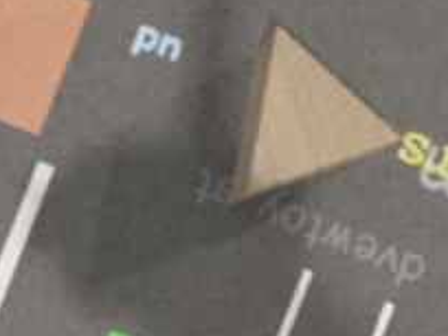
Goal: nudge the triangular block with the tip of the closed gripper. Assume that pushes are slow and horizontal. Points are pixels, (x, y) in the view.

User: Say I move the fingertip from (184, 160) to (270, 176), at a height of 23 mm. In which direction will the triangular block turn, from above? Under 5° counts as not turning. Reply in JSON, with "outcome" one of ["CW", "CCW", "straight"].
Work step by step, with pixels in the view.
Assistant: In the view, it goes mostly right.
The center of mass is at (296, 128). Projected to the push's height, it's at (303, 123).
The push's line passes below the center of mass.
Pushing right, below the center of mass, turns it counterclockwise.
Answer: {"outcome": "CCW"}
